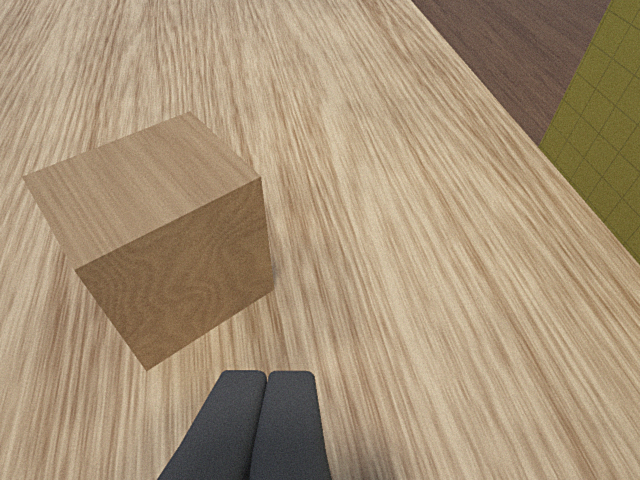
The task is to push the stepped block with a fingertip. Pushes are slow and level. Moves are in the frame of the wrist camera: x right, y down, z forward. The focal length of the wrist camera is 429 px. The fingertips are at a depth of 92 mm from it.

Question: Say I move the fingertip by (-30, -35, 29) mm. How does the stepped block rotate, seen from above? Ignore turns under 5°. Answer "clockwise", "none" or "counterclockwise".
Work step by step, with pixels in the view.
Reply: The push goes from (268, 414) to (173, 249).
In the view, it goes mostly up.
The center of mass is at (157, 232). Projected to the push's height, it's at (145, 204).
The push's line passes through the center of mass.
Pushing up, through the center of mass, slides it with almost no turn.
Answer: none
